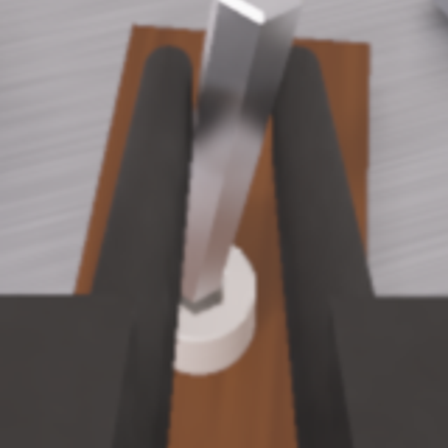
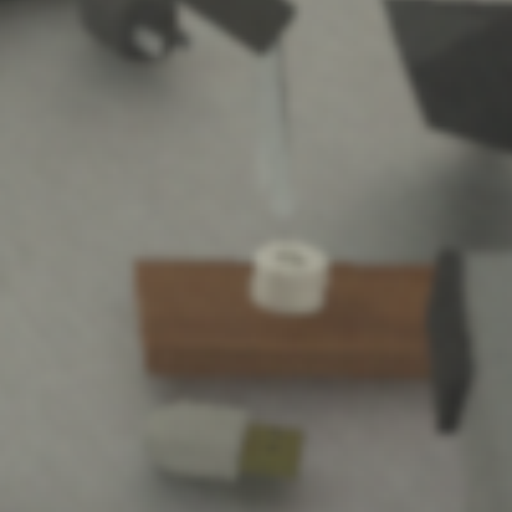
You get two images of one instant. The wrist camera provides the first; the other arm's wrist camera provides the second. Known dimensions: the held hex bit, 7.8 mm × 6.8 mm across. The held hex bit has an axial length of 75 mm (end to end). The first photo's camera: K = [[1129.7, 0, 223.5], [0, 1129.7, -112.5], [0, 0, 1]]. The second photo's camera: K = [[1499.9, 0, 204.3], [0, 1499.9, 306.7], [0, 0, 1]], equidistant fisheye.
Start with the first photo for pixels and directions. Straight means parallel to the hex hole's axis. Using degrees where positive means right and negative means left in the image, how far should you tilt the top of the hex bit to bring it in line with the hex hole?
-5.0°

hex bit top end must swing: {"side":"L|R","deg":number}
{"side":"L","deg":5.0}

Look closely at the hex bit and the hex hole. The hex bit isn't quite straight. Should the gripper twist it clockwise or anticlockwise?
clockwise

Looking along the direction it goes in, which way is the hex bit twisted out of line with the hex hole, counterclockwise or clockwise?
It's twisted 5.9° counterclockwise out of line.

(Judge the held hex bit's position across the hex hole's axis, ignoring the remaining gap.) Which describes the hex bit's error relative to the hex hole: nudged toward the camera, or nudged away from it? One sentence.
It's nudged toward the camera.

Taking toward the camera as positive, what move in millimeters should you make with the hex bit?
-4.5 mm

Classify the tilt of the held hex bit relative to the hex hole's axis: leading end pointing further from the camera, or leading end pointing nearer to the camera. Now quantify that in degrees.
Further, 11.5 degrees

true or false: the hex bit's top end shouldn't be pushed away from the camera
false
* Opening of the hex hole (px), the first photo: [198, 284]
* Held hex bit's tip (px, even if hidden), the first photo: [194, 273]
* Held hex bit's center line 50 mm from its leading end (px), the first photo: [231, 111]
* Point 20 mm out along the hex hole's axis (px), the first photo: [195, 208]
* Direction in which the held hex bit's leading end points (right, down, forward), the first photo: [-0.09, 0.59, 0.80]
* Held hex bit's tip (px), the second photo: [277, 211]
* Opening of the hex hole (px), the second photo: [292, 257]
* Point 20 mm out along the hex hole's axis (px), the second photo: [301, 177]
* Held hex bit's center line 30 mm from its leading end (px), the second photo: [268, 95]
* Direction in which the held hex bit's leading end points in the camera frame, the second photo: [0.09, 0.81, 0.58]
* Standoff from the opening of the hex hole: 11.4 mm
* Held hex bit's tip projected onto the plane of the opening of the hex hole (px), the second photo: [273, 257]
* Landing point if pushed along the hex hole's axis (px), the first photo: [195, 314]

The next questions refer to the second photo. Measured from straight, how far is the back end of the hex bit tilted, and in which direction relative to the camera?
8.9°, toward the camera

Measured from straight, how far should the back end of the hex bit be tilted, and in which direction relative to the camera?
8.9°, away from the camera
